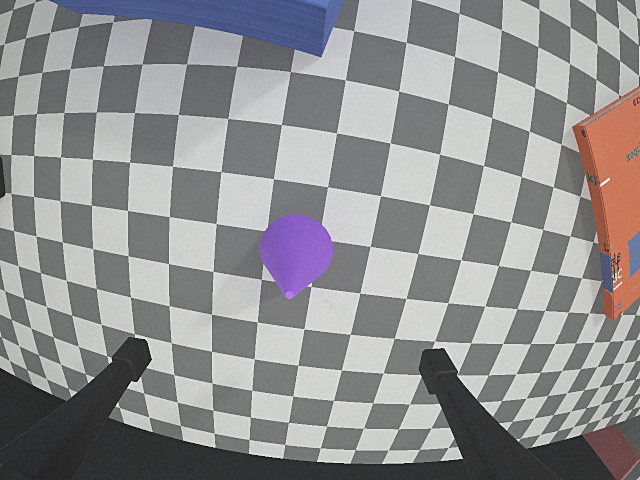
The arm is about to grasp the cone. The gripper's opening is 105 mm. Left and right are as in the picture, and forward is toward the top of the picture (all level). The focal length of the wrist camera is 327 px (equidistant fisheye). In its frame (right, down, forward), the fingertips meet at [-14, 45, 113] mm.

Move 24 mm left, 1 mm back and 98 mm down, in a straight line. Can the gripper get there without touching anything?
No

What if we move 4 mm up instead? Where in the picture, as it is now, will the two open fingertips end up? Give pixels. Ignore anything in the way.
[146, 355] and [423, 366]

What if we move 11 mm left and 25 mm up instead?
[98, 385] and [409, 408]

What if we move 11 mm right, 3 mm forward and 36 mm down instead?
[200, 303] and [421, 307]

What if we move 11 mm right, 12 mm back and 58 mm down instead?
[215, 309] and [405, 313]

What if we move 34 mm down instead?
[179, 310] and [399, 317]

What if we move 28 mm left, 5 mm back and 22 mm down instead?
[122, 327] and [342, 342]

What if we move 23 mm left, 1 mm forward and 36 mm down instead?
[140, 305] and [350, 315]
